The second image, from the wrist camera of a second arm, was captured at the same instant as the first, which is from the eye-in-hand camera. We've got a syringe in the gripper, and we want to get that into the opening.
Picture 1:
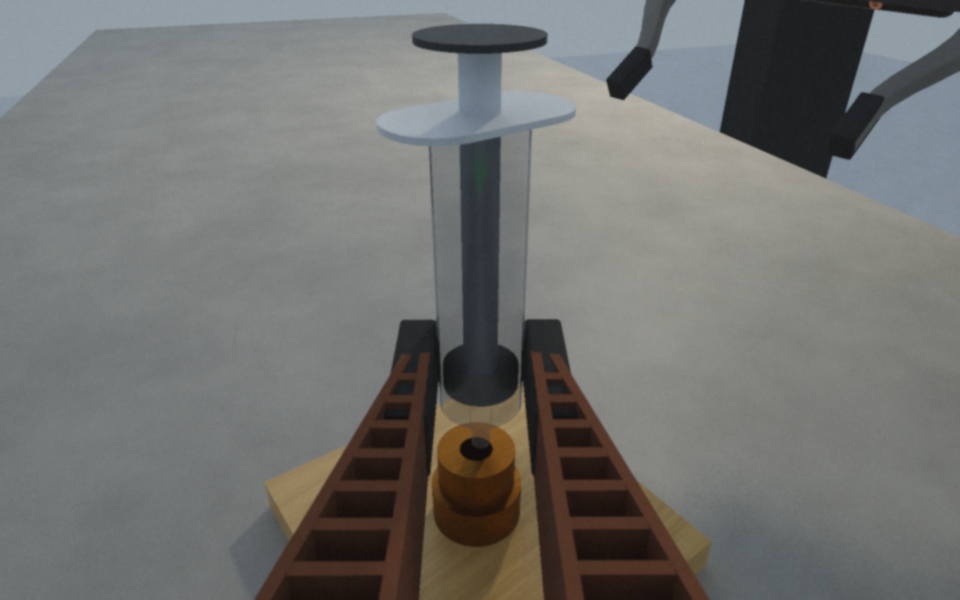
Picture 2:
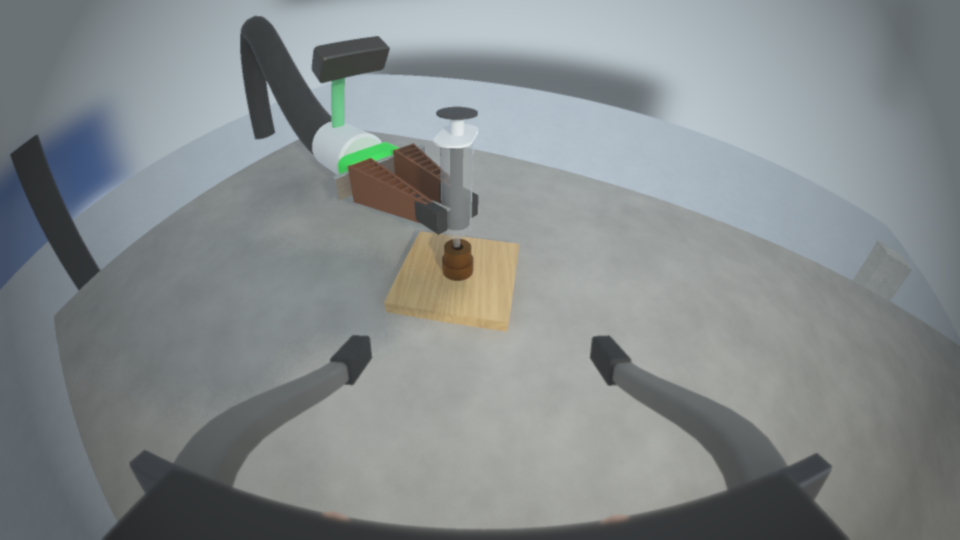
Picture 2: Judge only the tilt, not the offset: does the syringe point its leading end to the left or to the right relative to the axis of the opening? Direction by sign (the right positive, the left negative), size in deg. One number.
0
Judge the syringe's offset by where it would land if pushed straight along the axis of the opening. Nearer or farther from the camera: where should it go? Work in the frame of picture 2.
farther
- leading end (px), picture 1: (480, 442)
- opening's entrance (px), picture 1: (476, 448)
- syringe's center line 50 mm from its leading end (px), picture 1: (480, 284)
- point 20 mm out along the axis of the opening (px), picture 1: (475, 392)
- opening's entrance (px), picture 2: (457, 246)
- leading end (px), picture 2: (456, 245)
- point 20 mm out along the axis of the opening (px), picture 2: (457, 225)
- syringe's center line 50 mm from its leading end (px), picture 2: (456, 188)
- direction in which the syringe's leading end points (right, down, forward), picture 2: [-0.04, 0.75, 0.66]
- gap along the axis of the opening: 2.2 mm
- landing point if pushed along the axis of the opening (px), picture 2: (456, 247)
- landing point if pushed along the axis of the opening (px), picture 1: (480, 448)
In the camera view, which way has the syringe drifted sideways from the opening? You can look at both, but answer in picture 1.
To the right
